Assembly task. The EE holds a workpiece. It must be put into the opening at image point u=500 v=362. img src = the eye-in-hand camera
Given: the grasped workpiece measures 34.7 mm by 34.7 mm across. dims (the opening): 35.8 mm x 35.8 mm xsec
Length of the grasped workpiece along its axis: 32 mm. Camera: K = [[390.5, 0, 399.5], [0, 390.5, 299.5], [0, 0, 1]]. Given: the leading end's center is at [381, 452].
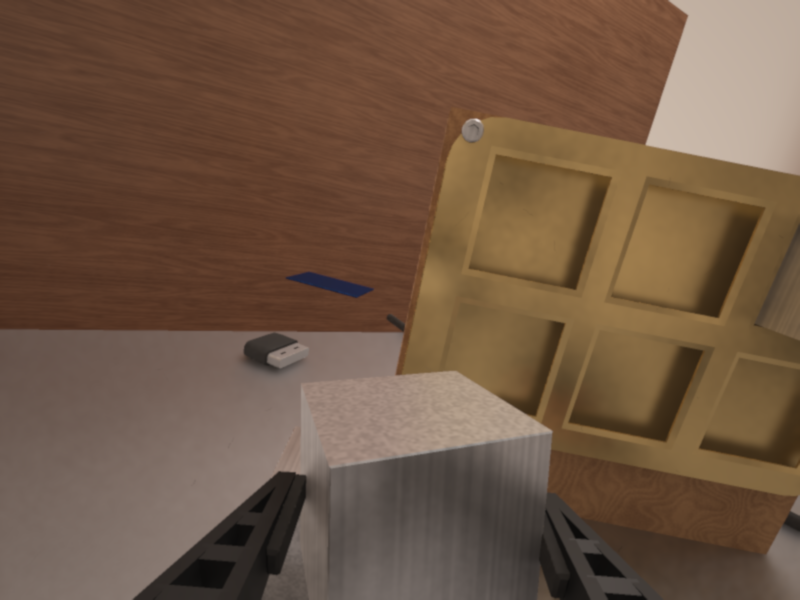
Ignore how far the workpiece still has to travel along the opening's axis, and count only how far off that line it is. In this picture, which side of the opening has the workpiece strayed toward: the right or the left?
It has strayed toward the left.

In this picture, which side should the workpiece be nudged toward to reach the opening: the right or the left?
It should be nudged toward the right.

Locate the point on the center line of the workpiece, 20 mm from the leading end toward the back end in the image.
[415, 509]

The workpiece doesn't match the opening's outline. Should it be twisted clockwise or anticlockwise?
clockwise

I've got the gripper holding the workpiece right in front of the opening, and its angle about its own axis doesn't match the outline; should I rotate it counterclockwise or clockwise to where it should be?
Rotate it 8° clockwise.

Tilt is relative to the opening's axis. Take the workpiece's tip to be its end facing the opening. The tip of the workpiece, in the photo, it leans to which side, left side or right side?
left

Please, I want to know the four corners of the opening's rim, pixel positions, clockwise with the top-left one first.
[460, 302], [566, 323], [536, 418], [437, 398]

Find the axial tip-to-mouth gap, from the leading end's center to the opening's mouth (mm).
50.8

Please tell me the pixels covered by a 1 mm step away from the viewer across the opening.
2.7

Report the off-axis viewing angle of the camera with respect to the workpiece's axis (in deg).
34

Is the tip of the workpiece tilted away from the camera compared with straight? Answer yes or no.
yes

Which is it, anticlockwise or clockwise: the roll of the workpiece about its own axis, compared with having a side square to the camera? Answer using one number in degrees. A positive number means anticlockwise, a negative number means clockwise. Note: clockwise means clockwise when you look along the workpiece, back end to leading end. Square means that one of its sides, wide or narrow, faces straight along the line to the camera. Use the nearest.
-30
